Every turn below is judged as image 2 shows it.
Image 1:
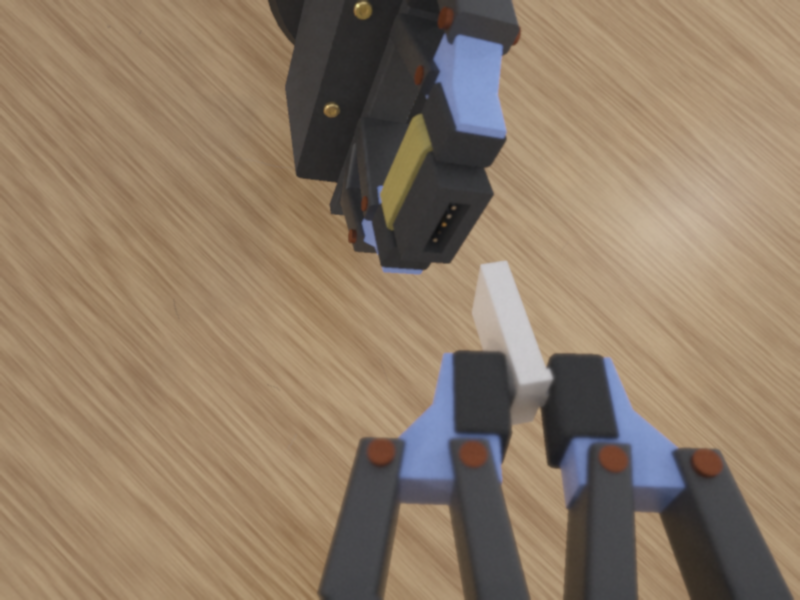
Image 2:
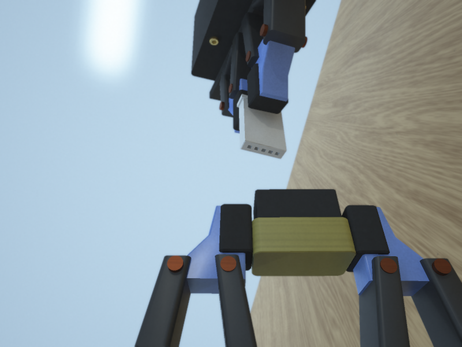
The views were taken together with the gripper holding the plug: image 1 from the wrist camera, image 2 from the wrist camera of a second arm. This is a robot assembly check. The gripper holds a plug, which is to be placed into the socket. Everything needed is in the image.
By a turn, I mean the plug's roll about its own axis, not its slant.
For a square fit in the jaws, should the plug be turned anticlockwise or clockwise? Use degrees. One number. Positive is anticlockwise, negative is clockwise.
-1

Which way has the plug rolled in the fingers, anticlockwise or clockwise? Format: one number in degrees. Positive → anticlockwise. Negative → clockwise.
+1
